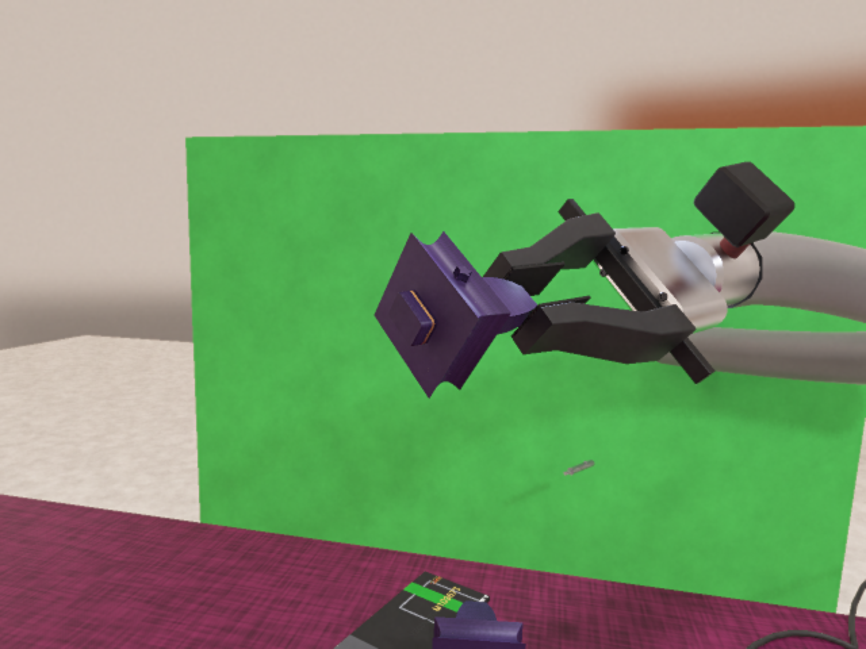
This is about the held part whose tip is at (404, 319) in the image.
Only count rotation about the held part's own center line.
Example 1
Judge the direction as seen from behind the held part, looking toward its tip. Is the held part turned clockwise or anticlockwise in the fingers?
clockwise
